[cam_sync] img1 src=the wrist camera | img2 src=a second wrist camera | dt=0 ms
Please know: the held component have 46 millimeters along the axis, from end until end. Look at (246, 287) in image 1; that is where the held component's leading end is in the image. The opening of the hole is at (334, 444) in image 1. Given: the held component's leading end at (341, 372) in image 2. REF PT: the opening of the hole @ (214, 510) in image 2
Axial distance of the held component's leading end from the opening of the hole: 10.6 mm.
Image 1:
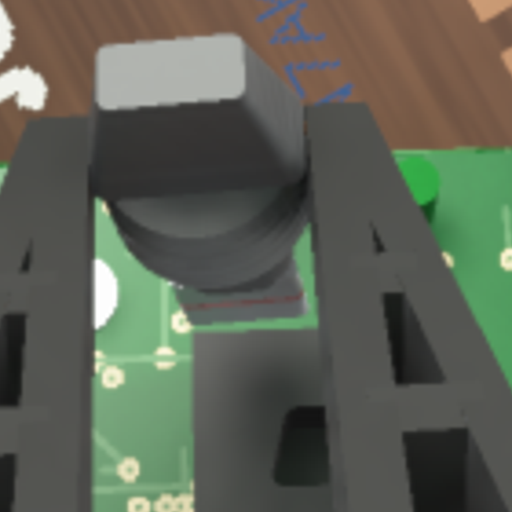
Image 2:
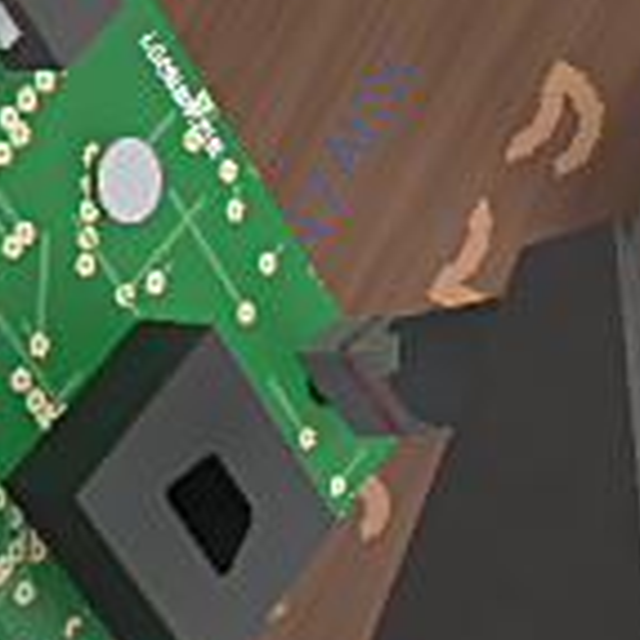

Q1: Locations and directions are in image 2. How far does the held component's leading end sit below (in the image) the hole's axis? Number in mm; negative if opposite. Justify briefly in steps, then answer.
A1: Tip at (341, 372), hole at (214, 510)
Gap along the axis ≈ 10.6 mm
Pushed straight in, it lands at (242, 361)
Its miss has a component of 150.8 px toward the top of the picture
Scale that way ≈ 12.51 px/mm
Offset = 150.8 / 12.51 = 12.1 mm
=> -12.1

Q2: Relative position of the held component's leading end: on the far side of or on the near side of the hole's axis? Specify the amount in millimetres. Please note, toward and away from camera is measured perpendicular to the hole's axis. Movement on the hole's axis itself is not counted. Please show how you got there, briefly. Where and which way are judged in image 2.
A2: Image 2: tip at (341, 372), hole at (214, 510)
Image 1: tip at (246, 287), hole at (334, 444)
Let g be the gap along the axis, d the offset away from image 2's camera, and s the offset downward in image 2
s ≈ -12.1 mm
In image 2 it looks 7.9 mm out along the axis: 0.72 g + 0.69 d + 0.03 s = 7.9
In image 1 it looks -8.6 mm across the axis (right is positive): 0.65 d + 0.76 s = -8.6
Solving: g = 10.6 mm, d = 0.9 mm
=> Far side, 0.9 mm

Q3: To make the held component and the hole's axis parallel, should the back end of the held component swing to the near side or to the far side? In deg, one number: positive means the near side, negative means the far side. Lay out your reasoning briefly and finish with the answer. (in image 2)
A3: Tip at (341, 372)
10 mm back along its center line: (436, 371)
If it were straight, that would be at (441, 382)
The difference has a component of 6.3 px to the near side
At about 8.52 px/mm, that's 6.3 / 8.52 = 0.7 mm
Its back end leans asin(0.7 / 10) = 4° that way, so its tip points to the far side
=> -4

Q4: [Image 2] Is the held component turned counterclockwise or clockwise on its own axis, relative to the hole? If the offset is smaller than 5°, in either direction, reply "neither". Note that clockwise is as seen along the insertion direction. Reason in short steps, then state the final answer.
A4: Across its tip, its midline runs from (311, 330) to (372, 412)
Matched to the hole, that would run from (311, 329) to (371, 413)
So it's rolled about 1° counterclockwise
=> neither
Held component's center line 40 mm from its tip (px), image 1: (181, 103)
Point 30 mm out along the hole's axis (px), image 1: (348, 344)
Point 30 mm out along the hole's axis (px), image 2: (512, 555)
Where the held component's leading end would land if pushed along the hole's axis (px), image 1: (246, 324)

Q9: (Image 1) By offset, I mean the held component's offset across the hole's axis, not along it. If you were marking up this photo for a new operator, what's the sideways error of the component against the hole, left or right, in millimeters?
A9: Left, 7.3 mm

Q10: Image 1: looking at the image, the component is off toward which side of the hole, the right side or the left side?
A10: the left side
